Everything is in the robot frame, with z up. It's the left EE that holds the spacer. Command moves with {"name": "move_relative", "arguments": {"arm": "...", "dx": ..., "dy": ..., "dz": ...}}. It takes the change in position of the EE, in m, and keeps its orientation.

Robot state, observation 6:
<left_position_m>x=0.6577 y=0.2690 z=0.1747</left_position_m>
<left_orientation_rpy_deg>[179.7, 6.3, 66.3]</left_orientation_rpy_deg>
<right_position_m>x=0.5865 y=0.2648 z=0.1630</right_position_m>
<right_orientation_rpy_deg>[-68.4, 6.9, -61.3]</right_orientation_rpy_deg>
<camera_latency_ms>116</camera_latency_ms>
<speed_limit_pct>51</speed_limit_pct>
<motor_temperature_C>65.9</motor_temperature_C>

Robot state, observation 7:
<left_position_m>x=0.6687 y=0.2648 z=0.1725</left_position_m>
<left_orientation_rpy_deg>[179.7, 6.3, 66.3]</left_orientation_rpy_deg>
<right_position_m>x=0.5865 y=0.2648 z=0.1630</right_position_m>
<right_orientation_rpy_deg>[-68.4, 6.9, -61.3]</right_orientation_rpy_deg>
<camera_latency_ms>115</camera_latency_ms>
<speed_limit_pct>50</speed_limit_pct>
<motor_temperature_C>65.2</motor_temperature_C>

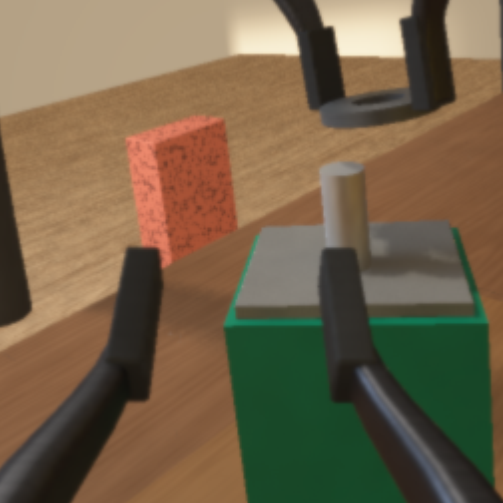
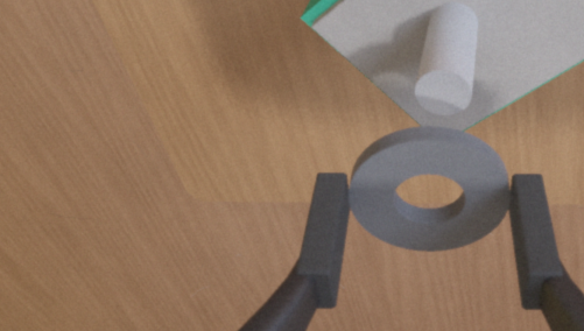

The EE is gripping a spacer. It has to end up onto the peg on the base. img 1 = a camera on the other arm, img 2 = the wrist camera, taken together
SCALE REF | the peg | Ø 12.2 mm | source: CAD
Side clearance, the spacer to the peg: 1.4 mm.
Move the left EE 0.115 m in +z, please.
{"name": "move_relative", "arguments": {"arm": "left", "dx": 0.0000, "dy": 0.0000, "dz": 0.1150}}
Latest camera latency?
115 ms
